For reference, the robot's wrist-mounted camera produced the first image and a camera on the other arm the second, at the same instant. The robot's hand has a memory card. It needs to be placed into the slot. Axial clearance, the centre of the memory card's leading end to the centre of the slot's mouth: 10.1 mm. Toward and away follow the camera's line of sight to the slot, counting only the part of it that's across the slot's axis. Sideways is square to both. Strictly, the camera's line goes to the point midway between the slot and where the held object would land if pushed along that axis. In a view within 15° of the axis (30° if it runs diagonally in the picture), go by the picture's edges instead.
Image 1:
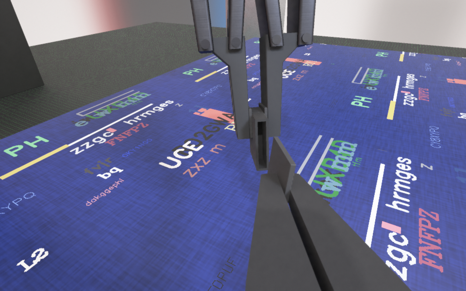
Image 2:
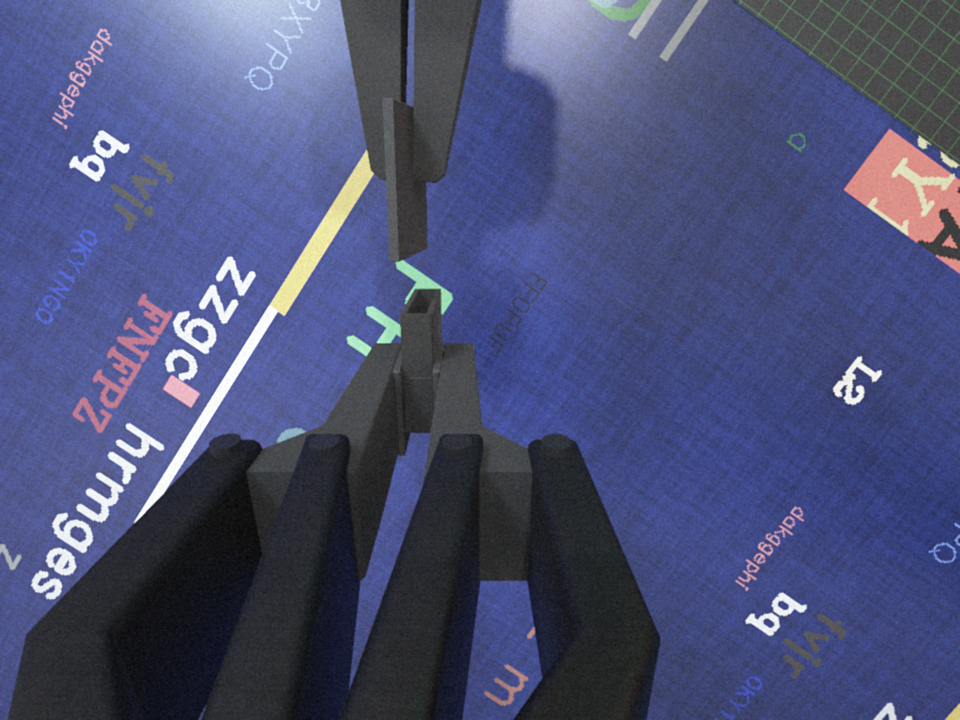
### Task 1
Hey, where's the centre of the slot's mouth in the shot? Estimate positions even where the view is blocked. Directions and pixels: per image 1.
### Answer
(262, 145)
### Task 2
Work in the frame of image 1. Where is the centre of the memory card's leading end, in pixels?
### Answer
(271, 159)
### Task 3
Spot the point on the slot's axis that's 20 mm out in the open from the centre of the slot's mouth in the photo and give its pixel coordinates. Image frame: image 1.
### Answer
(269, 161)
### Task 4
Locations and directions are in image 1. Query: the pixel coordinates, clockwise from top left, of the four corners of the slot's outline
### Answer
(257, 121), (266, 121), (266, 168), (258, 168)
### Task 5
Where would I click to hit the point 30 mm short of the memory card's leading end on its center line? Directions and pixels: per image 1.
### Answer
(286, 190)
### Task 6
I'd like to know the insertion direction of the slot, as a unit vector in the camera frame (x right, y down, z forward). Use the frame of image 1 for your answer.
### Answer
[-0.07, -0.35, 0.93]
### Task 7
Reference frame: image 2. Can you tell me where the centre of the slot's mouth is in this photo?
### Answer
(422, 300)
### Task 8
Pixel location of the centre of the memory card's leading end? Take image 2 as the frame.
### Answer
(410, 254)
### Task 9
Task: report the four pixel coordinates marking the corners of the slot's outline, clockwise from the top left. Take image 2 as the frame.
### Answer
(419, 289), (436, 289), (426, 313), (406, 313)
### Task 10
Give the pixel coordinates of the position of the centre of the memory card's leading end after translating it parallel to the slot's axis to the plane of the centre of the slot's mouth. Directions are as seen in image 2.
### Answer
(412, 297)
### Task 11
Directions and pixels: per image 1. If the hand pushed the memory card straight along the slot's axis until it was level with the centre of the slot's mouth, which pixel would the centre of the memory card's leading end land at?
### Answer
(267, 151)
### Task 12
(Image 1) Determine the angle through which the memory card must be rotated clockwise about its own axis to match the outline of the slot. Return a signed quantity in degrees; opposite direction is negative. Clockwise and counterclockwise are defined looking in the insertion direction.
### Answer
-10
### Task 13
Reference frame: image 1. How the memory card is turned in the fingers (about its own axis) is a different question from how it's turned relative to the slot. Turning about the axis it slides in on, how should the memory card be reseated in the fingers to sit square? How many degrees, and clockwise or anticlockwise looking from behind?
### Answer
7 degrees anticlockwise
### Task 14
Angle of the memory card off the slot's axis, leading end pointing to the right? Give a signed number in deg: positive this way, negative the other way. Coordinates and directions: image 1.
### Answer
0
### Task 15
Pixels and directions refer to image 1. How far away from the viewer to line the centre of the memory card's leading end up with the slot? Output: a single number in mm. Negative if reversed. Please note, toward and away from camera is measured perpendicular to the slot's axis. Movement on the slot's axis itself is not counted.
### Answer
-4
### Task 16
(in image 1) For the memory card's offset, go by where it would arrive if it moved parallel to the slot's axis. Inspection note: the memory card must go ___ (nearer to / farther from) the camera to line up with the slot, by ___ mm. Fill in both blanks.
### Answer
Nearer to, 4 mm
